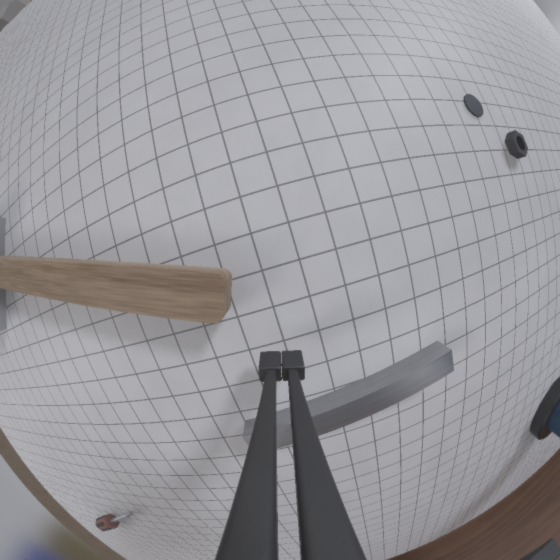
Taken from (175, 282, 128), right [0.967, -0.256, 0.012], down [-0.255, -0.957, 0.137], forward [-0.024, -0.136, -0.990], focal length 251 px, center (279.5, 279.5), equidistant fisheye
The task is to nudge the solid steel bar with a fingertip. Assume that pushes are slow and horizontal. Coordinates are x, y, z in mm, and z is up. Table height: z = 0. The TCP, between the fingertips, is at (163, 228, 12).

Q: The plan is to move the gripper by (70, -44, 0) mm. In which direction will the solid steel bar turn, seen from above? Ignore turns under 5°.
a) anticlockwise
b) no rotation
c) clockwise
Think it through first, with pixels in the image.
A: The push goes from (281, 357) to (413, 385).
In the image, it goes mostly right.
The center of mass is at (352, 403). Projected to the push's height, it's at (354, 407).
The push's line passes above the center of mass.
Pushing right, above the center of mass, turns it clockwise.
Answer: c
